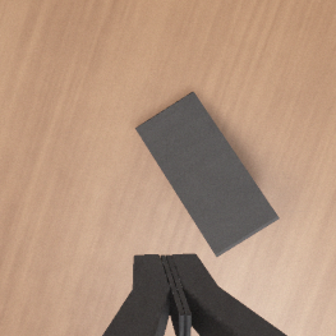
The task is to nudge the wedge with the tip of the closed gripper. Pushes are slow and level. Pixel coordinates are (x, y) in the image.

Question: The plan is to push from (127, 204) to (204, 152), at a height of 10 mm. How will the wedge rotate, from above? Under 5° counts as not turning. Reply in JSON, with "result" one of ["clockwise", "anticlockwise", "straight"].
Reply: {"result": "clockwise"}
